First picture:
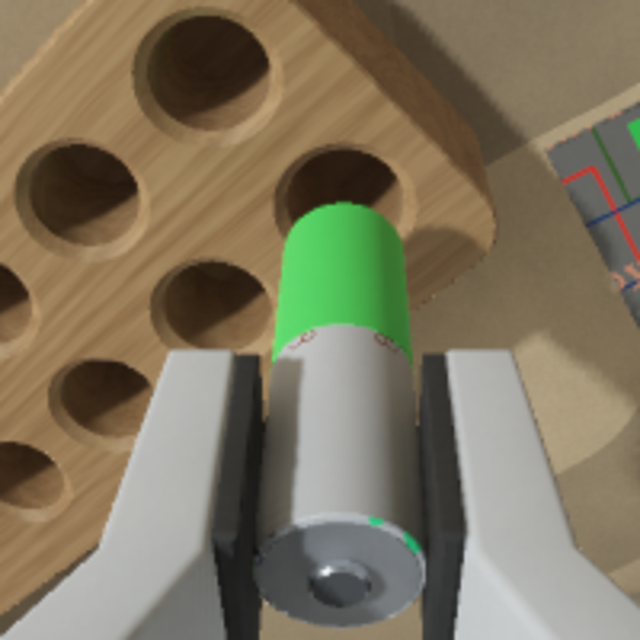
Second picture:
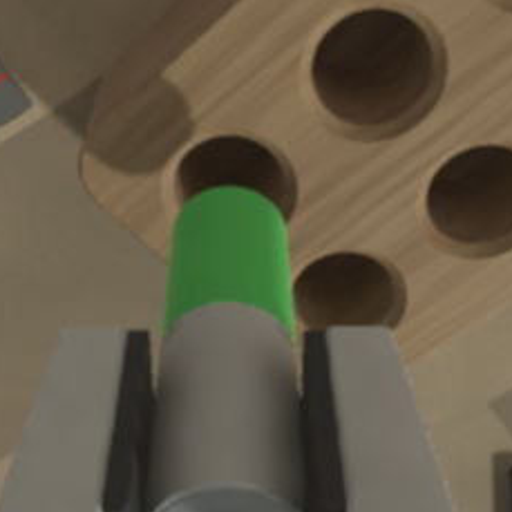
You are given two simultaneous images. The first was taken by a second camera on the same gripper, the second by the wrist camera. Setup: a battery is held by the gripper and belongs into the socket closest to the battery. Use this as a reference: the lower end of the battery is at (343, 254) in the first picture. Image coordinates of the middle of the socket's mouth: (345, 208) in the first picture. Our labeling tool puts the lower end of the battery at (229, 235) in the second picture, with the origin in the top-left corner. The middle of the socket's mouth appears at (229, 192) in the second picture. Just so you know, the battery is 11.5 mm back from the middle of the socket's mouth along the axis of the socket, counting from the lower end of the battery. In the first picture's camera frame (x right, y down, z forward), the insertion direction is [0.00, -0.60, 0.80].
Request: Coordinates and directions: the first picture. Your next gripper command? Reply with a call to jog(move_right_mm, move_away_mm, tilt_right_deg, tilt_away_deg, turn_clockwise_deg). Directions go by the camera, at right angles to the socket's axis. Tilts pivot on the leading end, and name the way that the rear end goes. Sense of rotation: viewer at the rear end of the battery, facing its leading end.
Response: jog(0.1, -0.1, 0, 0, 0)
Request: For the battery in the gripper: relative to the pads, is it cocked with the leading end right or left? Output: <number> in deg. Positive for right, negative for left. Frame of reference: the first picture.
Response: 0
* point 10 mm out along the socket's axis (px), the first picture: (344, 247)
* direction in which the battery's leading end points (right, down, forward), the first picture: [0.00, -0.60, 0.80]
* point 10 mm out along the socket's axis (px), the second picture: (228, 230)
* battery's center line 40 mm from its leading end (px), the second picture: (226, 461)
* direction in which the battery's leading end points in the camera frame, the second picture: [0.00, -0.60, 0.80]
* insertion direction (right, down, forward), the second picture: [0.00, -0.60, 0.80]
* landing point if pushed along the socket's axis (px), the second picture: (229, 191)
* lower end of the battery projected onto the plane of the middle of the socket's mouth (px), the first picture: (344, 208)
